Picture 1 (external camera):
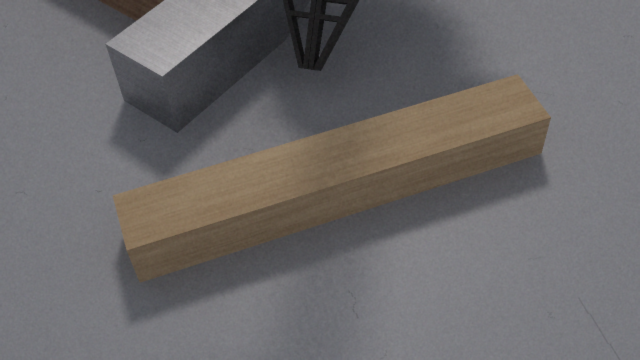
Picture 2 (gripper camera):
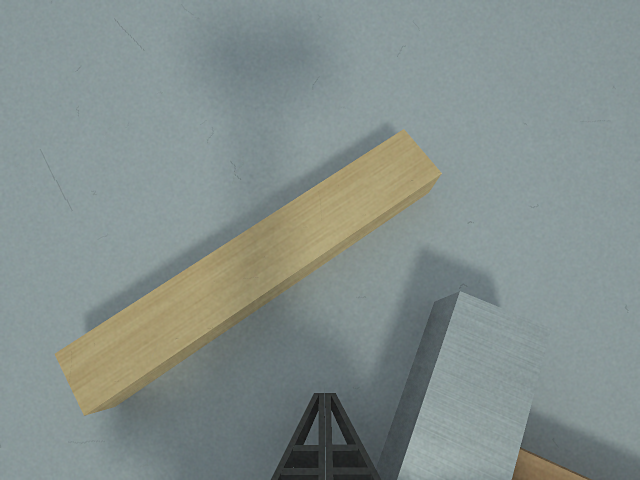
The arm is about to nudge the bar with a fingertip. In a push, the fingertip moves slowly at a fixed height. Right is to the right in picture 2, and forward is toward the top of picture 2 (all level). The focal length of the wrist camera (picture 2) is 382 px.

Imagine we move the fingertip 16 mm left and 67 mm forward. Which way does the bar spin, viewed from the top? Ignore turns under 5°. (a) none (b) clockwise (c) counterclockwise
c

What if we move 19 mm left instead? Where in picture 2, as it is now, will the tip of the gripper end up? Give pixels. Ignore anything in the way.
(266, 400)

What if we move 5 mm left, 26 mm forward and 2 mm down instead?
(311, 322)
